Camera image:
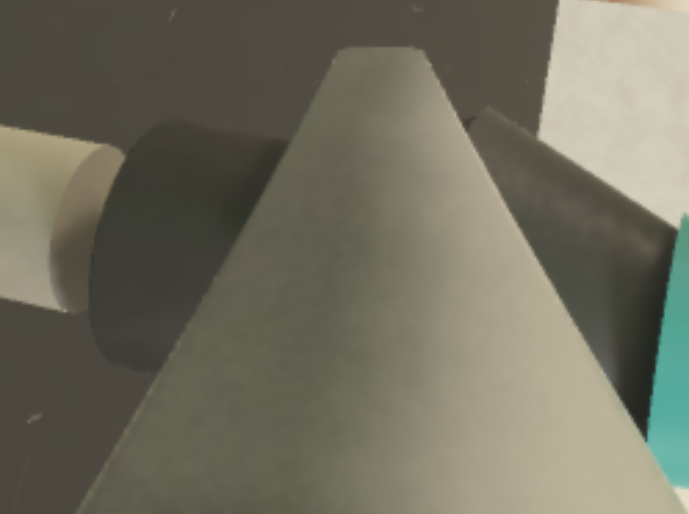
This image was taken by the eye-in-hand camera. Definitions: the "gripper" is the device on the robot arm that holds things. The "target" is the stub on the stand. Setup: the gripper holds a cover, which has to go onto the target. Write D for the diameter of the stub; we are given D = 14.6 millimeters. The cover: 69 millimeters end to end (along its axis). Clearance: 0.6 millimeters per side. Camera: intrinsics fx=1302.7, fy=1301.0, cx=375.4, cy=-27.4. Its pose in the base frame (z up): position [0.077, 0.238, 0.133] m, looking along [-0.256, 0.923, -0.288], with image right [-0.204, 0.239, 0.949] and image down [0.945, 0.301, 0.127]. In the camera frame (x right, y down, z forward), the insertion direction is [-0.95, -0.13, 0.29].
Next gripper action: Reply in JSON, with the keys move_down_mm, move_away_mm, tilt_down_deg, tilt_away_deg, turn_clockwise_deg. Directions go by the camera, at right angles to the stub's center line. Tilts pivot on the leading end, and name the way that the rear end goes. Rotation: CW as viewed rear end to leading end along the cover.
{"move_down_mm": 0.0, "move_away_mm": 0.0, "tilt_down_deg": 0, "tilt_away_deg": 0, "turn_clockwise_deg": 0}
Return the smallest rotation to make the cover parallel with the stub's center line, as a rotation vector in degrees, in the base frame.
[0, 0, 0]
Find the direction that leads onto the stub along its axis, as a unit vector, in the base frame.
[0.00, 0.00, -1.00]
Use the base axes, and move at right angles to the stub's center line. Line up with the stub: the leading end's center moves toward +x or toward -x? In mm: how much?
0.0 mm
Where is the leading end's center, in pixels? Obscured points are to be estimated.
[150, 240]
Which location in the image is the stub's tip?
[93, 228]
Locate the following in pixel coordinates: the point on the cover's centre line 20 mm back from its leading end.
[369, 285]
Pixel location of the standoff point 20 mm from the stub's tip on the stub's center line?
[307, 272]
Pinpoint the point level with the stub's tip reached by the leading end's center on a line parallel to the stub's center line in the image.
[93, 228]
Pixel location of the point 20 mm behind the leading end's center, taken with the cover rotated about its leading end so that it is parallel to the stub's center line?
[369, 285]
